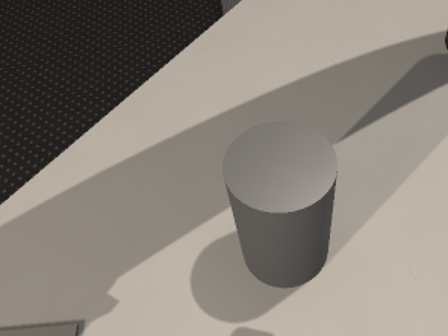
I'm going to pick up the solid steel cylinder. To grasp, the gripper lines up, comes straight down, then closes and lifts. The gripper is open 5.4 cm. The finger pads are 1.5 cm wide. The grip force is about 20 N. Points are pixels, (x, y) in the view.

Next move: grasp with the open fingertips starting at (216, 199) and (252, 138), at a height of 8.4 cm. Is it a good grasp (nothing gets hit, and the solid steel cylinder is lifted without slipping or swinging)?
No
